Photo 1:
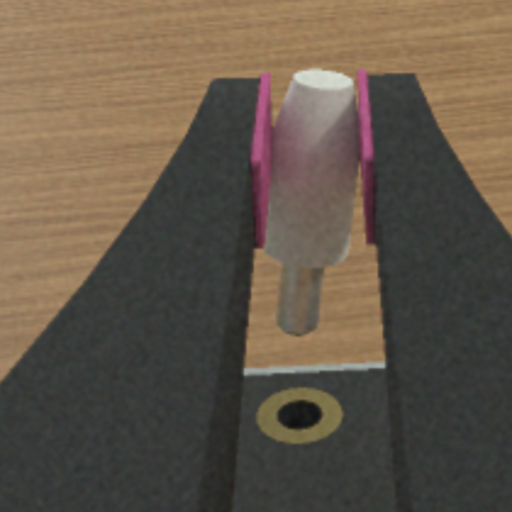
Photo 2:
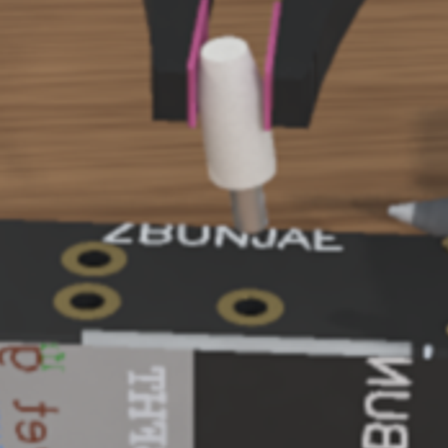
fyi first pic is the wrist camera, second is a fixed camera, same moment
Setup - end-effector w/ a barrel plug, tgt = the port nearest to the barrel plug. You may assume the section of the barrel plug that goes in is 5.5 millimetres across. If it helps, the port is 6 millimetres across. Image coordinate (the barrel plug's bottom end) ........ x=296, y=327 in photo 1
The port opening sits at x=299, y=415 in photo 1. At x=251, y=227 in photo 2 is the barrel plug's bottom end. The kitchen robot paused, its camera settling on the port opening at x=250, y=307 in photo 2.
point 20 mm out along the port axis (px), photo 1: x=293, y=279
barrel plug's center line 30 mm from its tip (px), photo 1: x=321, y=100
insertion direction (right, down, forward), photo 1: [0.03, 0.95, 0.30]
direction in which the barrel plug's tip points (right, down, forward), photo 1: [-0.11, 0.97, 0.23]
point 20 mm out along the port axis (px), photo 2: x=251, y=201
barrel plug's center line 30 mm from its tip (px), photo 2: x=226, y=65
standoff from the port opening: 14 mm
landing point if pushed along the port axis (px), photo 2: x=250, y=302
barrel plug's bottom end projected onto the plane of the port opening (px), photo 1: x=300, y=423

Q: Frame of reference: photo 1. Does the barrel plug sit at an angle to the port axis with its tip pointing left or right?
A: left

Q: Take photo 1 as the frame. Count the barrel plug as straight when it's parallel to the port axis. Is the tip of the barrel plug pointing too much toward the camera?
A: Yes

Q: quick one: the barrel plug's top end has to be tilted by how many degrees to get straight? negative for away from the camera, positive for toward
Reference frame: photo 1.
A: +4°
